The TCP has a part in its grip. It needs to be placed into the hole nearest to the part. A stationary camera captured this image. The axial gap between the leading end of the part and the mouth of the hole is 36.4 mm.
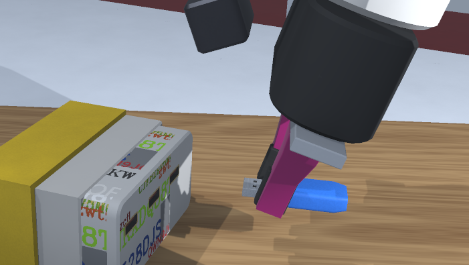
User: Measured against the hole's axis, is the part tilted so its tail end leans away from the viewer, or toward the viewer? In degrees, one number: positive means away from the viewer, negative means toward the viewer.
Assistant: 11
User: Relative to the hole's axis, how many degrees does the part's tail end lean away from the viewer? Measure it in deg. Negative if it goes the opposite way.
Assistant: 11
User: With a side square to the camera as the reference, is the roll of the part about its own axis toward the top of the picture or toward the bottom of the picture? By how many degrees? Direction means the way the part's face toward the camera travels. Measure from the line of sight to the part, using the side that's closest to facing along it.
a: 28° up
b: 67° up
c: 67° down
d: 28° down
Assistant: d
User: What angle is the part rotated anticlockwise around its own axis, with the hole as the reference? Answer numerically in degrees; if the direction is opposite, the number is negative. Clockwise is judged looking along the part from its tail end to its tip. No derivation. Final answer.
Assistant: 0
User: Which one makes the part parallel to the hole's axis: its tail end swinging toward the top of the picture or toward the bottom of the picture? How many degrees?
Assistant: 5° down
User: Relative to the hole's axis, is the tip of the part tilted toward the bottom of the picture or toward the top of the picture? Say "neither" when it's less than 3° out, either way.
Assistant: down
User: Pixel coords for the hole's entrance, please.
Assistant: (174, 174)
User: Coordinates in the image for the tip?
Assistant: (243, 186)
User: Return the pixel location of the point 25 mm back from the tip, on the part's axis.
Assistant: (293, 192)
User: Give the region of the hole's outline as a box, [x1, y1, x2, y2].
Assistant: [169, 165, 178, 184]
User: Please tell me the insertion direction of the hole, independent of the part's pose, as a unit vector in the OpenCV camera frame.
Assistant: [-0.94, -0.16, 0.32]
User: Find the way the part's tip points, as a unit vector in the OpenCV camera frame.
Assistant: [-0.99, -0.10, 0.12]
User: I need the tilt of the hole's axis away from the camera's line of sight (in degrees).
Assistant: 72
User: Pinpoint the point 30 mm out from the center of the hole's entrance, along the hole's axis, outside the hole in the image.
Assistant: (230, 185)
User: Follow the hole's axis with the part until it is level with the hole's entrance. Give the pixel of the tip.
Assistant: (174, 173)
